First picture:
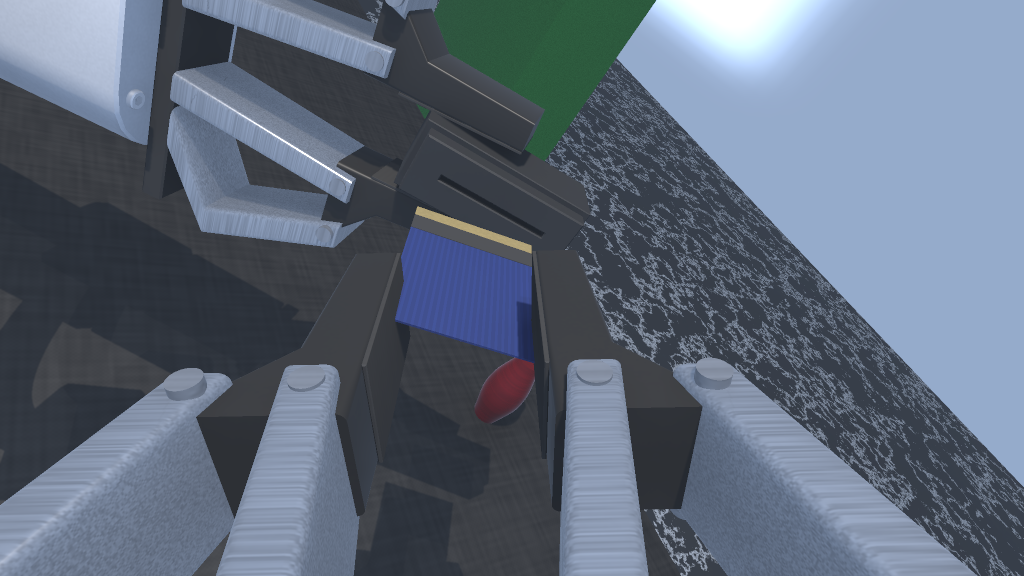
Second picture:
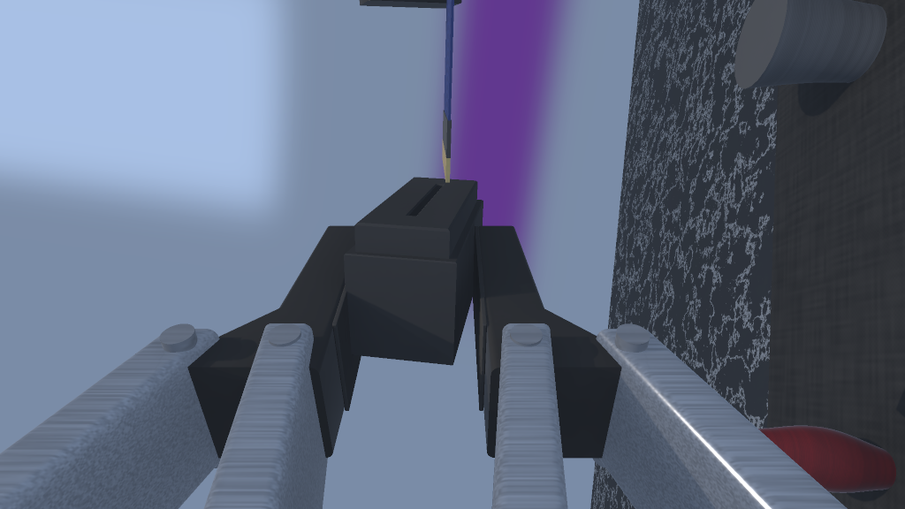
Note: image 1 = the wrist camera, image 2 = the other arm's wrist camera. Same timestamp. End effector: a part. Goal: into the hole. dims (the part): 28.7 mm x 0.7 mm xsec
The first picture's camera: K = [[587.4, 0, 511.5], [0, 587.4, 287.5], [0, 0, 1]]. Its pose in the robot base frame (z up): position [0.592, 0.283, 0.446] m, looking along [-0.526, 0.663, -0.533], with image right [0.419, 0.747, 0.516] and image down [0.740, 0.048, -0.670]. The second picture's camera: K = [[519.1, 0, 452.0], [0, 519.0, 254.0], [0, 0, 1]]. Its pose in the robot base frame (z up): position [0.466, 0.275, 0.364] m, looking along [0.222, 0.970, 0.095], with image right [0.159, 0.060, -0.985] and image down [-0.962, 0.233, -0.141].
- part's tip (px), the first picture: (475, 227)
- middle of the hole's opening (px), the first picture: (492, 207)
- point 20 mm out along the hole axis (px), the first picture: (489, 247)
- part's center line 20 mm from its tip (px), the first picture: (469, 271)
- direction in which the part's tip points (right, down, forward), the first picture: [0.01, -0.55, 0.83]
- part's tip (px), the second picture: (445, 168)
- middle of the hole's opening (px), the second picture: (427, 197)
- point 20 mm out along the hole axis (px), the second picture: (429, 94)
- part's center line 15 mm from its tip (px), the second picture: (447, 86)
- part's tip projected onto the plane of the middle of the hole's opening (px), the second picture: (444, 201)
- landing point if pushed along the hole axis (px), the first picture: (476, 215)
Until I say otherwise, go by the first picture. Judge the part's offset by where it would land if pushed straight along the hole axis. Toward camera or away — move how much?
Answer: 2.5 mm toward the camera.
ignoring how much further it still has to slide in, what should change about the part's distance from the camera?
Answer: make it closer
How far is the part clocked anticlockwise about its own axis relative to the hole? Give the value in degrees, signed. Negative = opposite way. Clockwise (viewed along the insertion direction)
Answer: 11
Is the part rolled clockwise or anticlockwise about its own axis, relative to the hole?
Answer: anticlockwise
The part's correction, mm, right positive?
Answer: 3.8 mm
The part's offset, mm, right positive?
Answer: -3.8 mm
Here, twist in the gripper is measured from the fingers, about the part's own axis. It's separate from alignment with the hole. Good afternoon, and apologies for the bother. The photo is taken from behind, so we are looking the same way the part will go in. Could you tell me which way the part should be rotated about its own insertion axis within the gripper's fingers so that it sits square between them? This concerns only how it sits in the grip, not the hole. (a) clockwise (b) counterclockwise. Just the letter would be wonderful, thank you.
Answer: b
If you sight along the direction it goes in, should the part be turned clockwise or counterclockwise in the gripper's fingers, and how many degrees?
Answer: Counterclockwise, 21 degrees
